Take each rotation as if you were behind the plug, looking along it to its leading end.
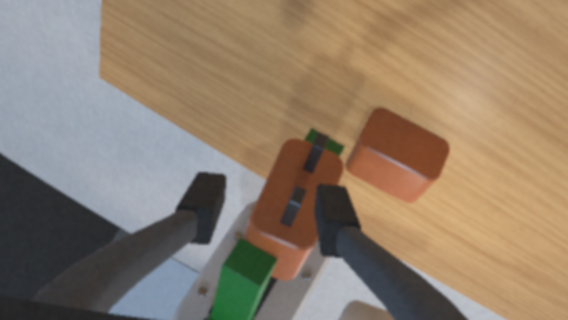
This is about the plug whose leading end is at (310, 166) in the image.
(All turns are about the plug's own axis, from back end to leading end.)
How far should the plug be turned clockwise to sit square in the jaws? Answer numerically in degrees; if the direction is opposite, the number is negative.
-8
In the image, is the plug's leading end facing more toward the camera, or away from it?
Toward
